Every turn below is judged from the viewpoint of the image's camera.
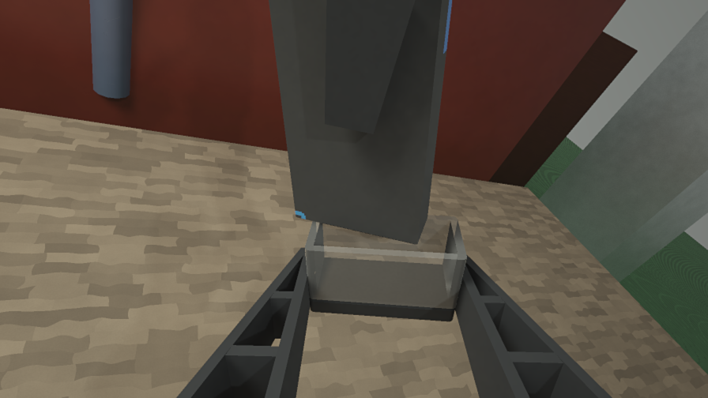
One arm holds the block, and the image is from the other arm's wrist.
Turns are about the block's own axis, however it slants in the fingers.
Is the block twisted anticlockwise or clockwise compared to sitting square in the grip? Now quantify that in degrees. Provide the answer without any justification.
16 degrees clockwise
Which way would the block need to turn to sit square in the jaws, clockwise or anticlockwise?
Anticlockwise
